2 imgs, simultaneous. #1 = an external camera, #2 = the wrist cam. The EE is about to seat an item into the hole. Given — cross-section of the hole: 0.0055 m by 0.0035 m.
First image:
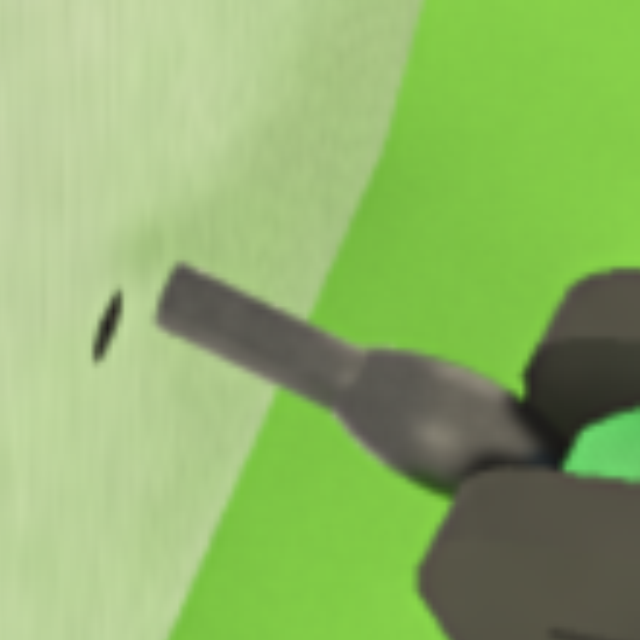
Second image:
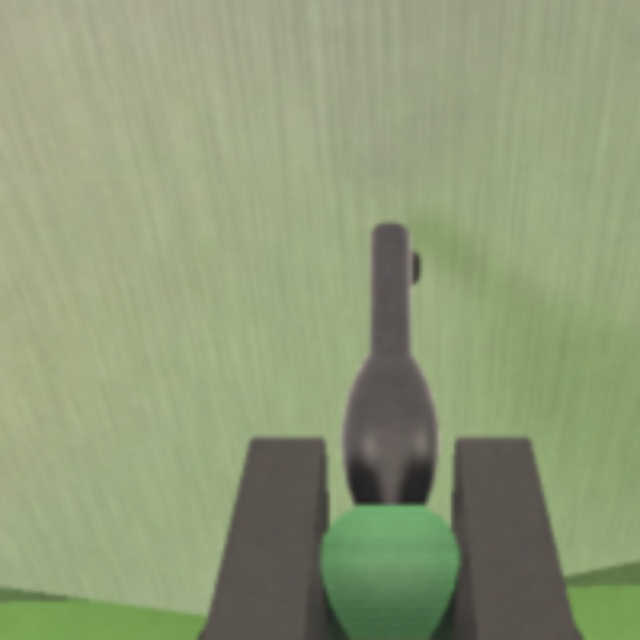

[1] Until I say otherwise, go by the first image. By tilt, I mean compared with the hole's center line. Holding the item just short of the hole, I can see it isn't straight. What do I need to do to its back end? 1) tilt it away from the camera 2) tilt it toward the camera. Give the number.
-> 2
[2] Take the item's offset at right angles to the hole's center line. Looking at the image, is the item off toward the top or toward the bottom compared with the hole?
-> It's off toward the top of the image.
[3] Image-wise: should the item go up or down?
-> Down
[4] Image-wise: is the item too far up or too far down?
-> Too far up
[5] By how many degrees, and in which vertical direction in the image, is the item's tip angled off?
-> 2° up
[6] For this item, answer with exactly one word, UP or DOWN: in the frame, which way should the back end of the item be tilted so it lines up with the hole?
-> UP
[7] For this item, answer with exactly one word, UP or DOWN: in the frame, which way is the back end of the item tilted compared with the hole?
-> DOWN
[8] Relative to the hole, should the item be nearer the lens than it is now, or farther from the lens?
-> Farther
